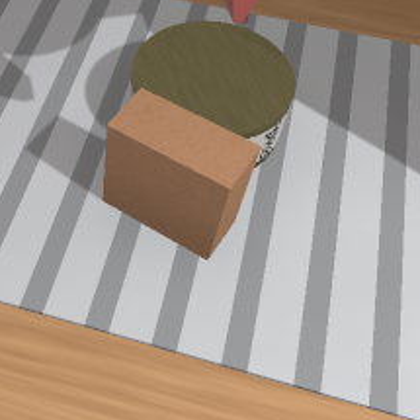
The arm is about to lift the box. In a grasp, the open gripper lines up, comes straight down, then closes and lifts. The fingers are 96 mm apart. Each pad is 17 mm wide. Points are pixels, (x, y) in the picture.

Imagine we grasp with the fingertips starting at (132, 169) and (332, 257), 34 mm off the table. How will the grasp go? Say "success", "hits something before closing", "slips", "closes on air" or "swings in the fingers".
hits something before closing
